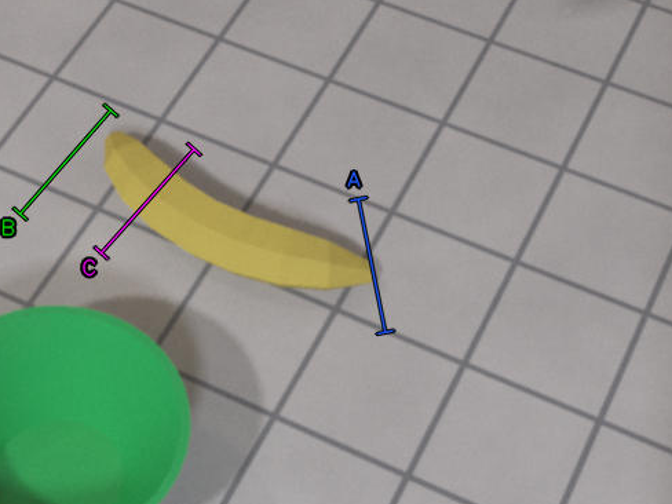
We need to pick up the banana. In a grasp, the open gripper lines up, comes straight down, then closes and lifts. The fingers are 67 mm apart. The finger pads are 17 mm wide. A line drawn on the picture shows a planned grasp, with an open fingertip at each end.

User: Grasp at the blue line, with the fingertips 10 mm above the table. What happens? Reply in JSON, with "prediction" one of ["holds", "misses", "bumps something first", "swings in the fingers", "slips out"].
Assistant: {"prediction": "slips out"}
